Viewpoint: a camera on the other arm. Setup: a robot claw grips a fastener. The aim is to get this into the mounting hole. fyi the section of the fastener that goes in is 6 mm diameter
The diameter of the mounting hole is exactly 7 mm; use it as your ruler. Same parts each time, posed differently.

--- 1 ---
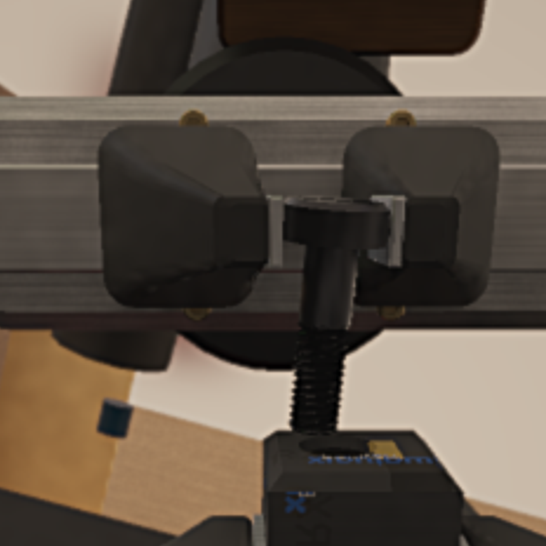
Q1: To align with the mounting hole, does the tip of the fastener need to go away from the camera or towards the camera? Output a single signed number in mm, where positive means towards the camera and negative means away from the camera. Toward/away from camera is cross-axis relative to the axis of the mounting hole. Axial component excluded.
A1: -1.2
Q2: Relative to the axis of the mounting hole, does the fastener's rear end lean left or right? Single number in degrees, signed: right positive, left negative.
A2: +4
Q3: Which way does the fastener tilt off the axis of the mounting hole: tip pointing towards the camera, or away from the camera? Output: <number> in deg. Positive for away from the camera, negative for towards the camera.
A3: +4
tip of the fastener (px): (313, 428)
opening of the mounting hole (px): (337, 445)
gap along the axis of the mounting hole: 2.4 mm

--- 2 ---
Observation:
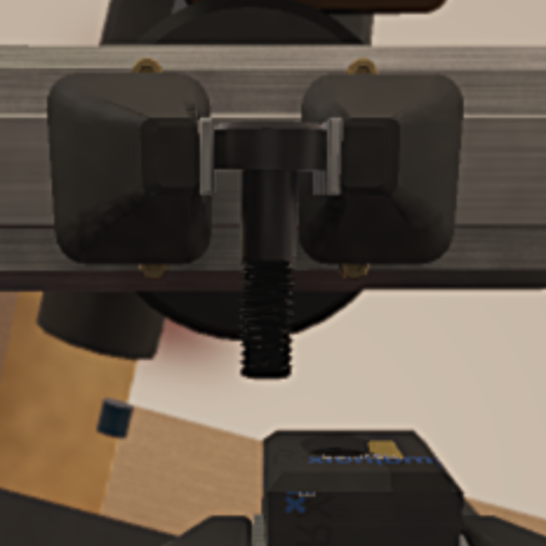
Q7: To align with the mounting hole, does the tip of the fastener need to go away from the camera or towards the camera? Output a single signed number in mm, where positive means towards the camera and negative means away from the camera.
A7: -5.4
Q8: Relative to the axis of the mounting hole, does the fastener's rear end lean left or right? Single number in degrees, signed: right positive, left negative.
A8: 0
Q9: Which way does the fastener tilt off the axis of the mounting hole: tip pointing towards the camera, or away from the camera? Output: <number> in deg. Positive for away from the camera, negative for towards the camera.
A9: 0
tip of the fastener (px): (266, 375)
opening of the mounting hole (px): (337, 445)
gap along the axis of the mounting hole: 9.4 mm
